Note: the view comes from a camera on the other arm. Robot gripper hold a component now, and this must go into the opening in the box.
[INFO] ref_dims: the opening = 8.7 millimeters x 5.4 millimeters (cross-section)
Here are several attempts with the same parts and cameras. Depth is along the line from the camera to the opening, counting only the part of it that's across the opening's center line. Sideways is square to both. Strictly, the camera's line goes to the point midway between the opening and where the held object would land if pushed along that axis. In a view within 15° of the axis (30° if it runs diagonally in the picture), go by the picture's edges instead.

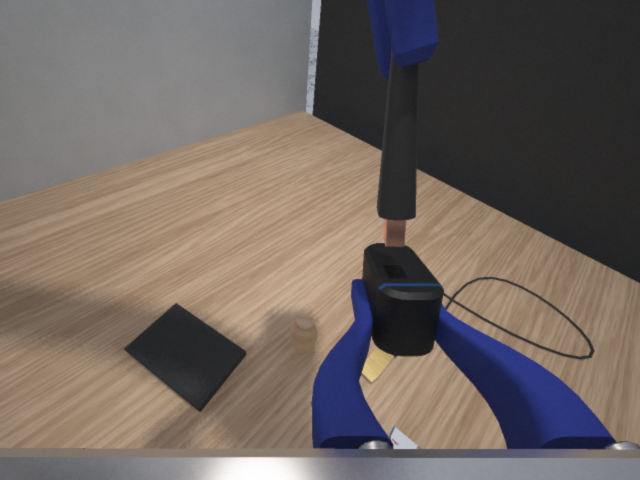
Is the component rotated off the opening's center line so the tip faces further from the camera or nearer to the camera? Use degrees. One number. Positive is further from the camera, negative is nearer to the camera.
1
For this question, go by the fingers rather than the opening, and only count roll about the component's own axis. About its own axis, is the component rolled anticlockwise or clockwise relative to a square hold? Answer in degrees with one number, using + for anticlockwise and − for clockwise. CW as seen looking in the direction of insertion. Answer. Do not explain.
-8
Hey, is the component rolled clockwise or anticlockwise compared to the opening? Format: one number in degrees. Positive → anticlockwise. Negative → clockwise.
-8

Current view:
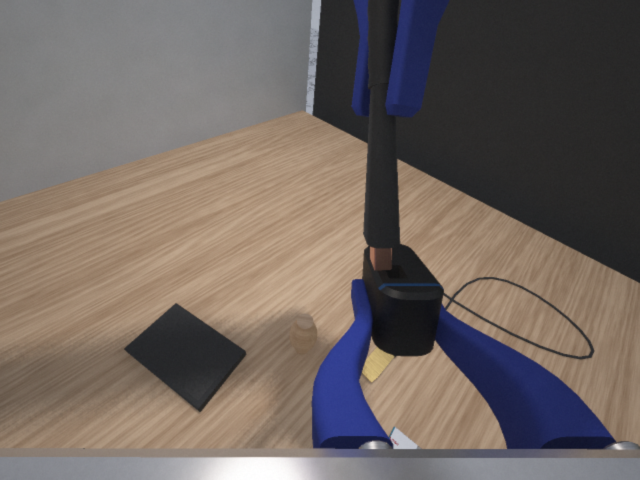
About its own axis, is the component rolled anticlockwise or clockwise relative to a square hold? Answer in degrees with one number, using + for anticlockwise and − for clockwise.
-27
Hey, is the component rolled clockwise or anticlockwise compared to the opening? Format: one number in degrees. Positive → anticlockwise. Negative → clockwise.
-1

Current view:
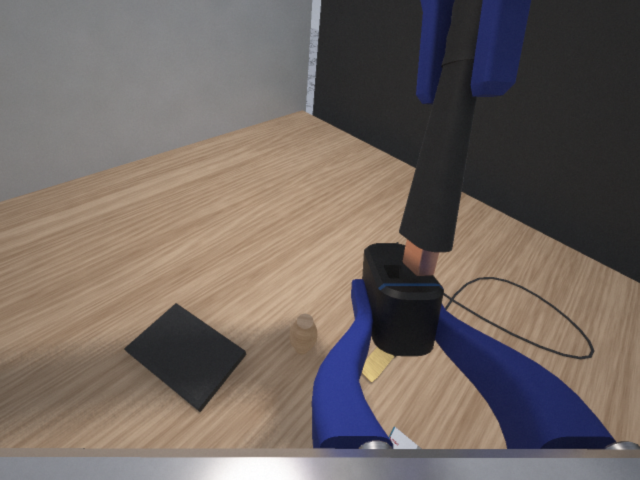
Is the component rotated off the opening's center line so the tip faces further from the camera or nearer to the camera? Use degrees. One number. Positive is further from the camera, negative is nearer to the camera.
0
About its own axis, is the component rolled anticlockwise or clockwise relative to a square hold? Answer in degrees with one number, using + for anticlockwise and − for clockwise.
-13
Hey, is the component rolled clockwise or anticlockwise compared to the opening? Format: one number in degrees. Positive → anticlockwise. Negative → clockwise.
12

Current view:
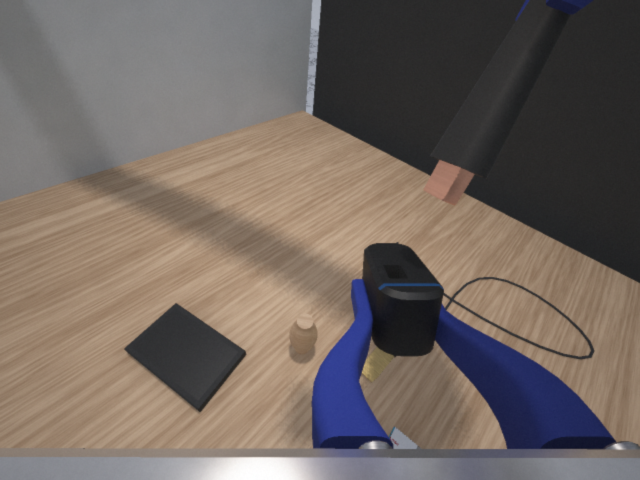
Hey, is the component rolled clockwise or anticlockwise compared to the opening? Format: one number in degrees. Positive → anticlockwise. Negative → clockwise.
18

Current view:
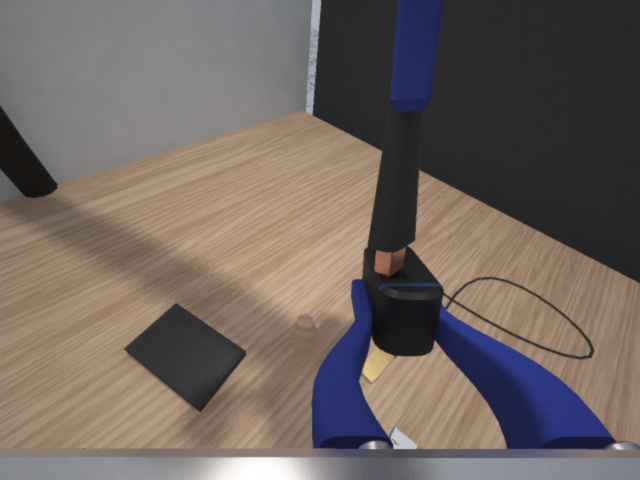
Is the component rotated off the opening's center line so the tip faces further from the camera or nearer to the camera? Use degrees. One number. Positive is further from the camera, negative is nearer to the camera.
1
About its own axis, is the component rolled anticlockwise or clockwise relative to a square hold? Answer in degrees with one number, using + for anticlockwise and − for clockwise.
-26
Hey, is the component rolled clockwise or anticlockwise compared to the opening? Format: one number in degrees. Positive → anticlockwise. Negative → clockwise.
-42

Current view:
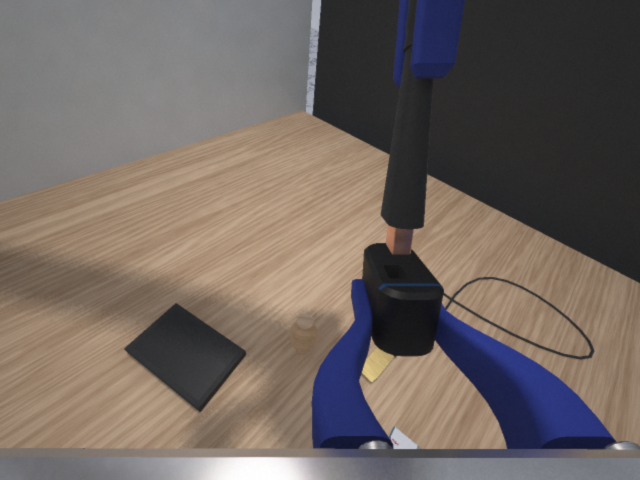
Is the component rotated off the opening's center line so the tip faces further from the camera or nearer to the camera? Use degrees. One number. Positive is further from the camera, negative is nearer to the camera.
0
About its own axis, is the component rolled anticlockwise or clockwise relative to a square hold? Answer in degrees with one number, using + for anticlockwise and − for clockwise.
0
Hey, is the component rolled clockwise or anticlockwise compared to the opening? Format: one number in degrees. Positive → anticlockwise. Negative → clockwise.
0
